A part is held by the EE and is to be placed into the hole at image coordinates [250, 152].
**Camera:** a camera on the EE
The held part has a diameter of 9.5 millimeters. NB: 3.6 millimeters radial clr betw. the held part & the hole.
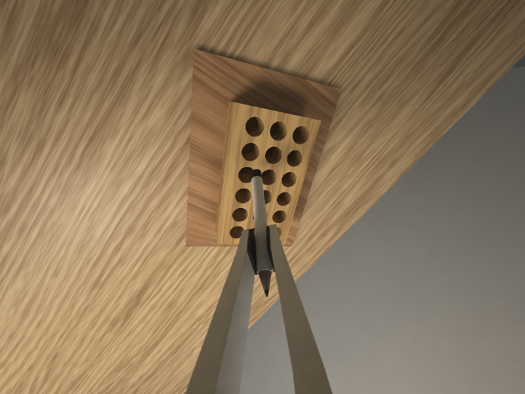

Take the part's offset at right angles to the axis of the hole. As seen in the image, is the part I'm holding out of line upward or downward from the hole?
downward
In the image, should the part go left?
Yes
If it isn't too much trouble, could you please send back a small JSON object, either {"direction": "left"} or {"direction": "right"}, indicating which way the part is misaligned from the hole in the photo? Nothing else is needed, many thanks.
{"direction": "right"}
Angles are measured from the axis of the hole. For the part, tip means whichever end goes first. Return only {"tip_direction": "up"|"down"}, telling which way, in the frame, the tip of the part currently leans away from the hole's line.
{"tip_direction": "up"}
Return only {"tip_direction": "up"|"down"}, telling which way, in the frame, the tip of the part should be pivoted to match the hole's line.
{"tip_direction": "down"}
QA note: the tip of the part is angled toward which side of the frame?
Right
